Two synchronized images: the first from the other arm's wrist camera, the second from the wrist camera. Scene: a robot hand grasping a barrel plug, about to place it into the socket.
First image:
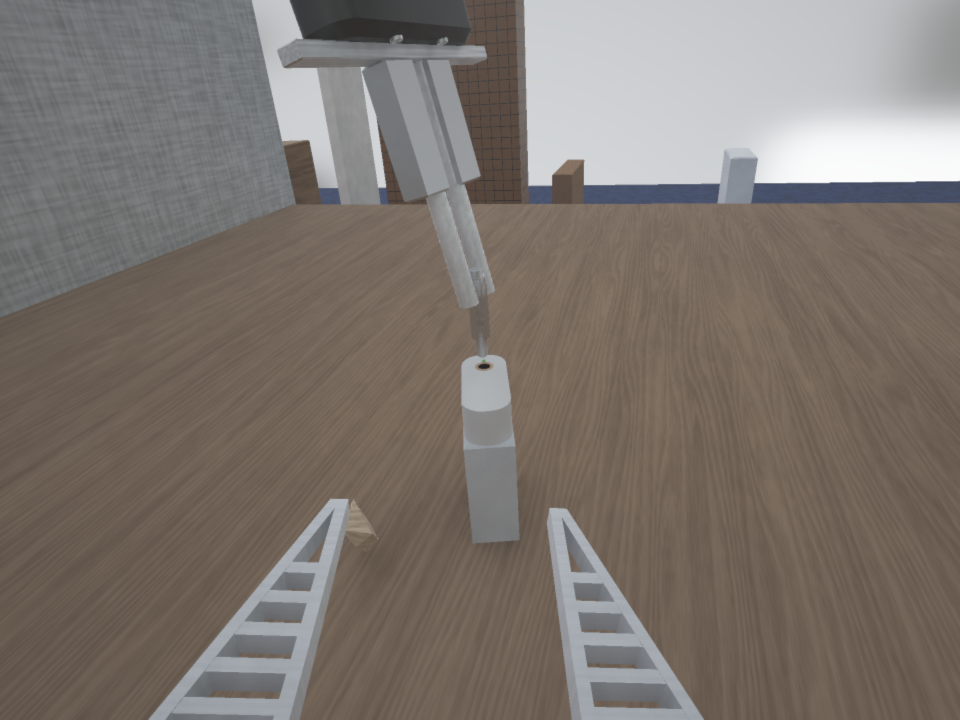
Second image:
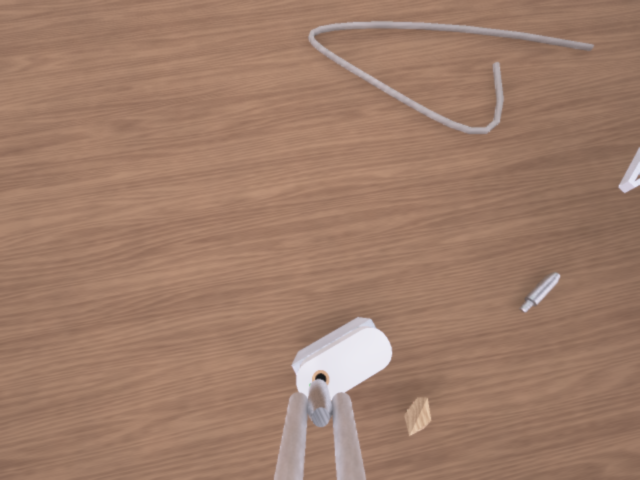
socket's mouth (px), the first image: (484, 366)
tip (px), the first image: (482, 355)
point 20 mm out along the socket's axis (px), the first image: (481, 330)
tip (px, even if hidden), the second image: (318, 384)
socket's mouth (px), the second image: (320, 379)
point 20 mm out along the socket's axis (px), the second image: (321, 389)
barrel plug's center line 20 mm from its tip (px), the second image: (319, 396)
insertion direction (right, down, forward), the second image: [-0.01, 0.25, 0.97]
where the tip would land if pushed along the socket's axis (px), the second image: (318, 382)
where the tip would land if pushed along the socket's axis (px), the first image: (483, 364)

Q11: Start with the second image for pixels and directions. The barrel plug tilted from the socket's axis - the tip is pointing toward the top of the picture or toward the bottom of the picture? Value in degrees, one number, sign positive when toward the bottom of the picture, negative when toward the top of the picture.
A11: 0

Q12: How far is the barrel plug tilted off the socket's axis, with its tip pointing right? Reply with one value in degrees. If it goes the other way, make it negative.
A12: -1

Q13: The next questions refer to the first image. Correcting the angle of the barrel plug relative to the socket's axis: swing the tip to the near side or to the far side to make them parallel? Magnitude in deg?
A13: 1 degree to the near side

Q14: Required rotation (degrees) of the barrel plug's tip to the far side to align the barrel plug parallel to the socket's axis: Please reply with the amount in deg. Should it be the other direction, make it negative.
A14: -1

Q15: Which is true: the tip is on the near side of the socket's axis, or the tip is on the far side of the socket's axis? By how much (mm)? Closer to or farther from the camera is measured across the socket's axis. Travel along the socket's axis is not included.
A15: 1.9 mm to the far side
